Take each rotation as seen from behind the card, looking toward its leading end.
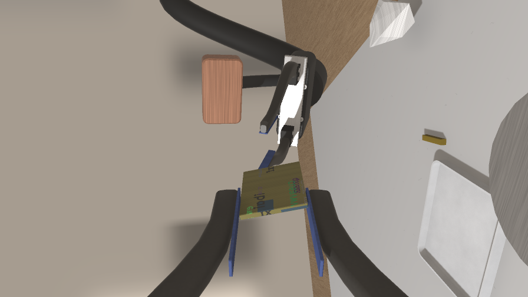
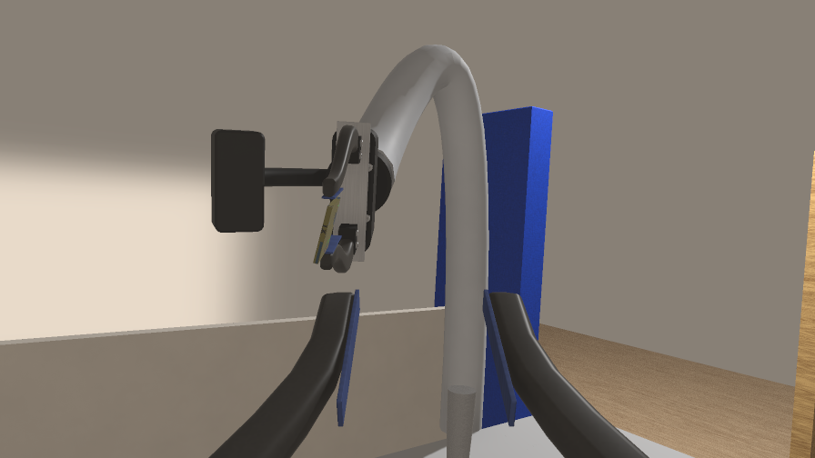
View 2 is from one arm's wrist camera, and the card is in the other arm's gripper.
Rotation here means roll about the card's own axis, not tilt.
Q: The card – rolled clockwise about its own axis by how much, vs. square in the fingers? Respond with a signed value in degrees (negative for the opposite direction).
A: -12
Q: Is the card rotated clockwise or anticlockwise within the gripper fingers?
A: anticlockwise
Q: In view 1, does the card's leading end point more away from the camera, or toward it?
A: away
